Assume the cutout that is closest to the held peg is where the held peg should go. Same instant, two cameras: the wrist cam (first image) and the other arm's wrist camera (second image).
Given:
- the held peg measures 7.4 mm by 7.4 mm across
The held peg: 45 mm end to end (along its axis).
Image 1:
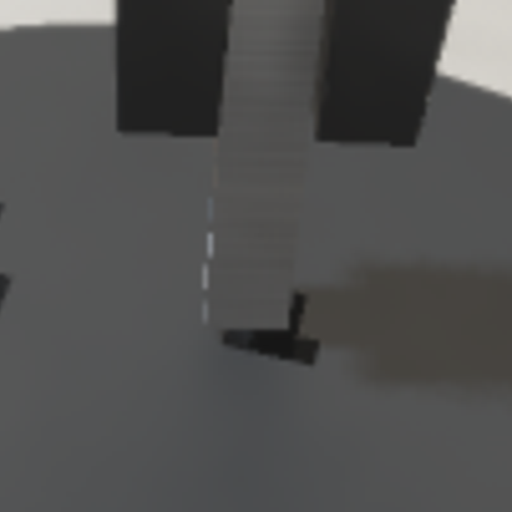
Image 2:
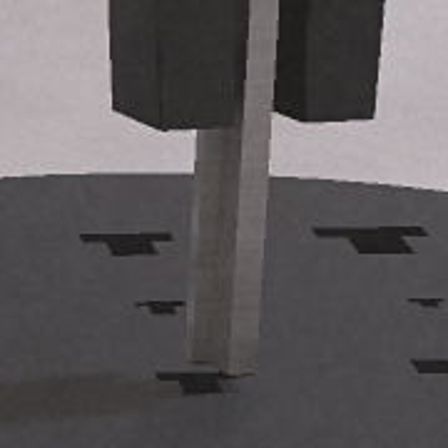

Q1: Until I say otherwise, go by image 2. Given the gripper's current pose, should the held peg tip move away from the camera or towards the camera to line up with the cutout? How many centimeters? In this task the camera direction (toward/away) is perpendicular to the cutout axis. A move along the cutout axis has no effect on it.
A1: towards, 0.04 cm
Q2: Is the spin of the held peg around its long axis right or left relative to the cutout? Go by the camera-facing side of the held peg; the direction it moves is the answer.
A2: right
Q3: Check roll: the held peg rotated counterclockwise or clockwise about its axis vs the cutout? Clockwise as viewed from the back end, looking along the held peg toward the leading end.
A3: counterclockwise
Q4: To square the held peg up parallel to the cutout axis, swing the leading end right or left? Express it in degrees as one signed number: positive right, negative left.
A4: 2
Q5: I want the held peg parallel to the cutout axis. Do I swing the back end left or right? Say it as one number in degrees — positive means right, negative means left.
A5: -2
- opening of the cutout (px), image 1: (276, 322)
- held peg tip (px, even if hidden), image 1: (244, 302)
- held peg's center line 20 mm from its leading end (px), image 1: (259, 135)
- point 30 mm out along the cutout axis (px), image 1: (314, 67)
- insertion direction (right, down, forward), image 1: [-0.05, 0.78, 0.63]
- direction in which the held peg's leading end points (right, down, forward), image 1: [-0.02, 0.78, 0.62]
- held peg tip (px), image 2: (228, 368)
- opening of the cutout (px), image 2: (199, 382)
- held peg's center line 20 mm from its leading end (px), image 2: (239, 183)
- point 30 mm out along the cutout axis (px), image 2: (206, 103)
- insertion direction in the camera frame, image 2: [0.00, 0.93, 0.38]
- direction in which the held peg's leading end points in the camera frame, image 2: [-0.03, 0.93, 0.37]
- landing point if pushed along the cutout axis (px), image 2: (228, 382)
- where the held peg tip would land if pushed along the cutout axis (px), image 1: (242, 314)
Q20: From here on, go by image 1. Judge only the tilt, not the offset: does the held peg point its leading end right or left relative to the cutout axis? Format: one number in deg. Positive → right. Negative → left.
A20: 2
